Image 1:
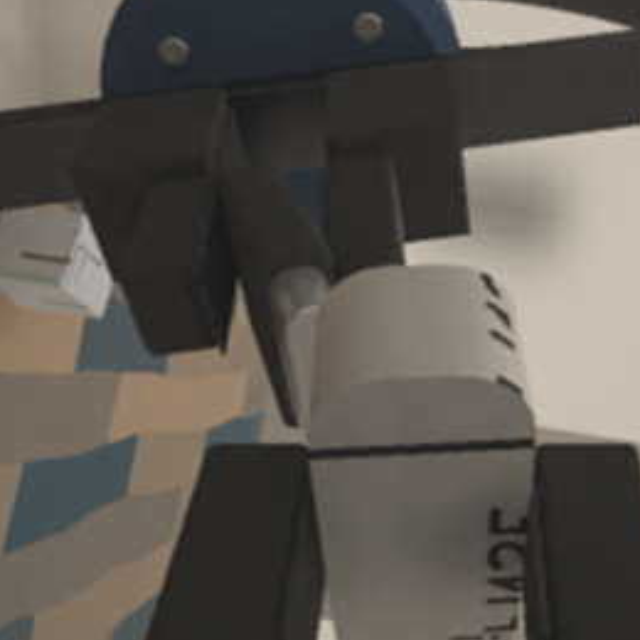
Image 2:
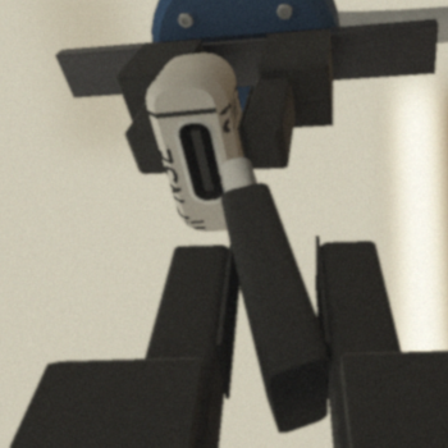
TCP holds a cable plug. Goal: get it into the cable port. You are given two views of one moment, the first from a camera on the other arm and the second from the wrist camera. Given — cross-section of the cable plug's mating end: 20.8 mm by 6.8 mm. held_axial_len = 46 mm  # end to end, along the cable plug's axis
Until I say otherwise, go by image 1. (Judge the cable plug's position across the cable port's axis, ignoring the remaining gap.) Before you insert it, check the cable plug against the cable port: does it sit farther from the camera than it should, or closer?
Farther

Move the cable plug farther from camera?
No

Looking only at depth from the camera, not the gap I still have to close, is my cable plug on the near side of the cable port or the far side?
It's on the far side.

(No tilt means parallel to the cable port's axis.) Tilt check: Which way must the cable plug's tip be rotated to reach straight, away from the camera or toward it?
The tip must be rotated 14° away from the camera.

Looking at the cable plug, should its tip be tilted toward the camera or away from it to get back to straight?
away

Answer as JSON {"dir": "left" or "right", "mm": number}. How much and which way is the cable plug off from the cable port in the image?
{"dir": "left", "mm": 9.3}

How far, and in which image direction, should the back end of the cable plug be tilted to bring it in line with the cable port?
16° to the right

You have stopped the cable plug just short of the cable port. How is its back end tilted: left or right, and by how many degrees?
Left, 16°
